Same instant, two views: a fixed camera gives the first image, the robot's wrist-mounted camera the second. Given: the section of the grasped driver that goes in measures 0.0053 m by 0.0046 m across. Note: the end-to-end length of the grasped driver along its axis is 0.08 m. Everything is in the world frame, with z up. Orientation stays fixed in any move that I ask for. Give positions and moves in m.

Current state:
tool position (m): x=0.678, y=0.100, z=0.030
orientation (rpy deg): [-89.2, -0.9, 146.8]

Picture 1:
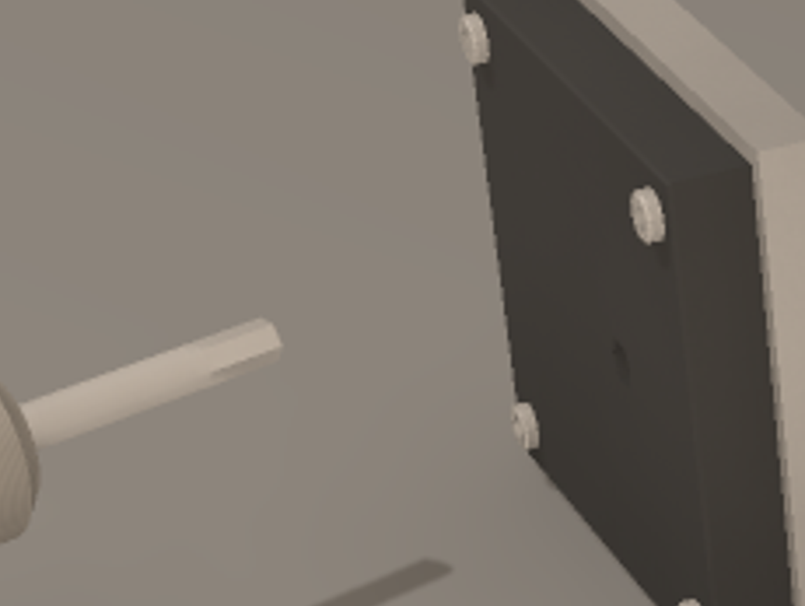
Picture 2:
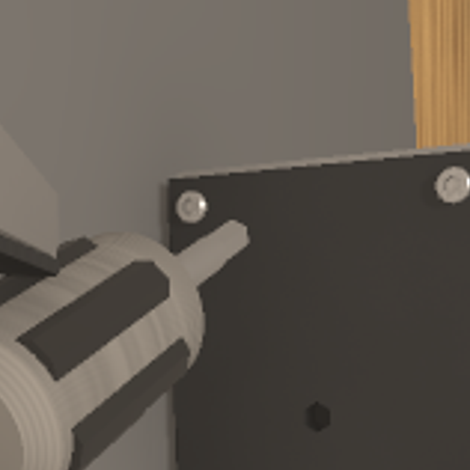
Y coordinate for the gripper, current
0.100 m
